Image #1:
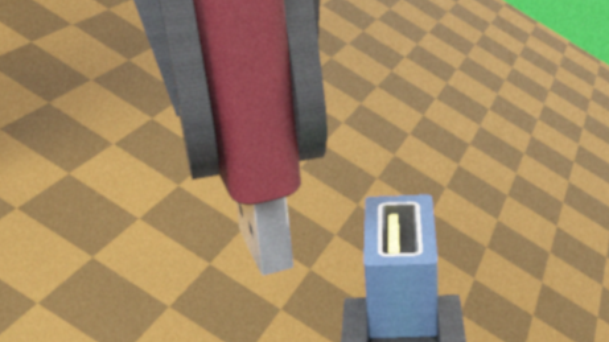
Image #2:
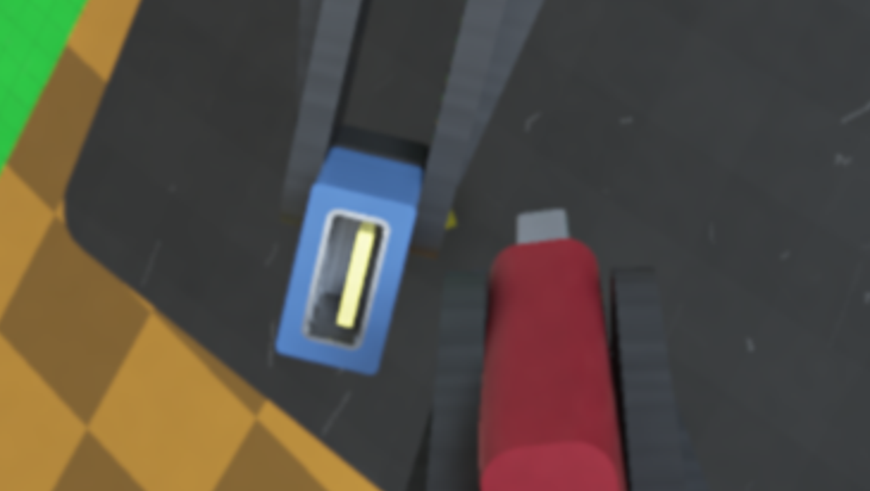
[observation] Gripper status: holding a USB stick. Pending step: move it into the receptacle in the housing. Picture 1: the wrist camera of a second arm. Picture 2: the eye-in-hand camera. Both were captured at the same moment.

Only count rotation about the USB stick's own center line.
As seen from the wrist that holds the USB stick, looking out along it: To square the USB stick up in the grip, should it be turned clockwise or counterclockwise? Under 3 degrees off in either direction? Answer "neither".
clockwise

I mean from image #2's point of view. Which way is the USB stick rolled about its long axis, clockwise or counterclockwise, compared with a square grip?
counterclockwise

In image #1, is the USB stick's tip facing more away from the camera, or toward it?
away

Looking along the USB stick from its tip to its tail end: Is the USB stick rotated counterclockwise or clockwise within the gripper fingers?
clockwise
